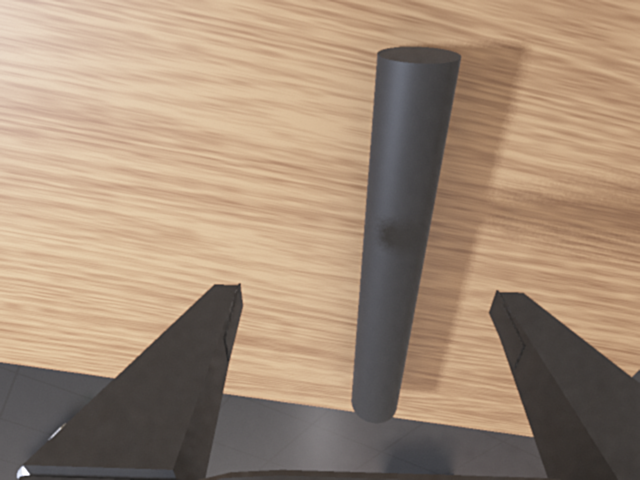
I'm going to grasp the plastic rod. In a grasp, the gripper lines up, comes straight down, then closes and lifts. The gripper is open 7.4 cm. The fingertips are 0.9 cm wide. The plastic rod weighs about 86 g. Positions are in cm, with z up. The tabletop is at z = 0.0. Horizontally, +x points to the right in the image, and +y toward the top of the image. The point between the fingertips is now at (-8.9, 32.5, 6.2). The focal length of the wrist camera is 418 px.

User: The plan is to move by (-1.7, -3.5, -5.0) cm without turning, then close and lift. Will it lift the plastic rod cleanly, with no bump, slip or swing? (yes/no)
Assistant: no
